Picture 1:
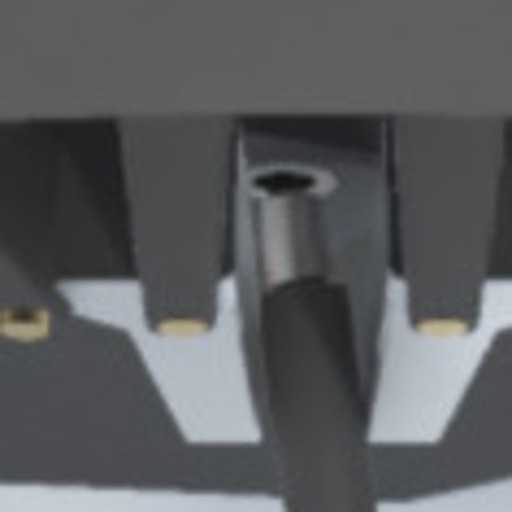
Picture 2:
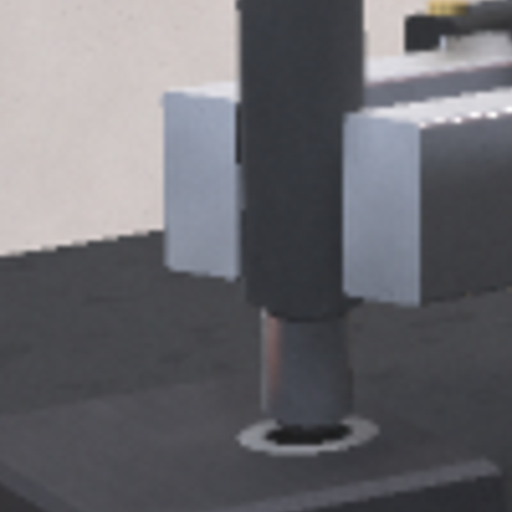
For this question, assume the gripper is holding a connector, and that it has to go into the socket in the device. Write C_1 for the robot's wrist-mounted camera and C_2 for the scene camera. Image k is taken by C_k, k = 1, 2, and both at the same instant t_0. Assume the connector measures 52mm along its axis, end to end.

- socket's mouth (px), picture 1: (284,182)
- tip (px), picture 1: (288,194)
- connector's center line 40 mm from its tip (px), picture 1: (327,486)
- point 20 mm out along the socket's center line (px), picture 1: (283,324)
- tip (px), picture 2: (308,421)
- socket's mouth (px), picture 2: (308,434)
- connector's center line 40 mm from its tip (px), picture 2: (301,49)
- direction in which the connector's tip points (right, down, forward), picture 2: [-0.05, 0.90, 0.44]
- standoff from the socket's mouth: 1.6 mm
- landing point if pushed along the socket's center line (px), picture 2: (310,435)
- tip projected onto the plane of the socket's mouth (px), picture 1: (288,183)
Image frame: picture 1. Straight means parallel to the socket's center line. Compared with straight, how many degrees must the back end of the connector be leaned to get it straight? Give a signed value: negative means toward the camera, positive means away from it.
-3.5°
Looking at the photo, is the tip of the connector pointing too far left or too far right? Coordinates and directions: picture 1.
It's pointing too far left.
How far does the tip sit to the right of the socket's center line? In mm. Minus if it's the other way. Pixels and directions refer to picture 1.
0.6
